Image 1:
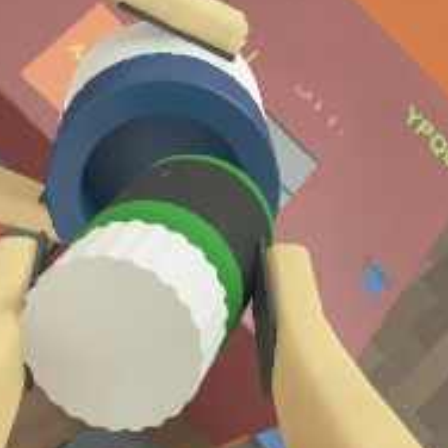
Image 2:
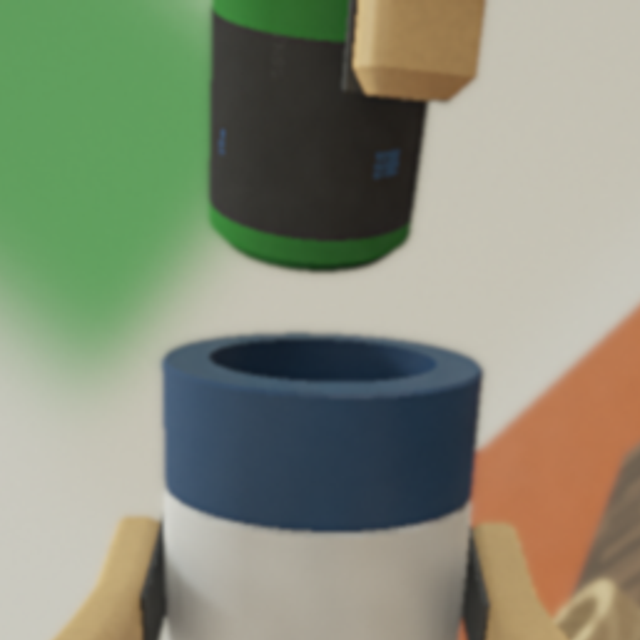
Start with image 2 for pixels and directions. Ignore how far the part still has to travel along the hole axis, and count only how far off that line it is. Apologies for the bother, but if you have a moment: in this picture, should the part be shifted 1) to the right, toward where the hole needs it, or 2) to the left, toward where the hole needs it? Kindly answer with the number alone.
1
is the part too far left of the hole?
yes
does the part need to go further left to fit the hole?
no
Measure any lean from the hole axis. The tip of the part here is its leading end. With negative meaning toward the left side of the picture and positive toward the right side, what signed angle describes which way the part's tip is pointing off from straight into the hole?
-3°
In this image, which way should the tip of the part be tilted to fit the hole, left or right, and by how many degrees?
Right, 3 degrees
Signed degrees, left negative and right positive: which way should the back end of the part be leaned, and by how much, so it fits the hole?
-3°
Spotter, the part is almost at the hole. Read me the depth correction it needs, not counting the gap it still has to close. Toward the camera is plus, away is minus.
+5.1 mm
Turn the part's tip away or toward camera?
toward
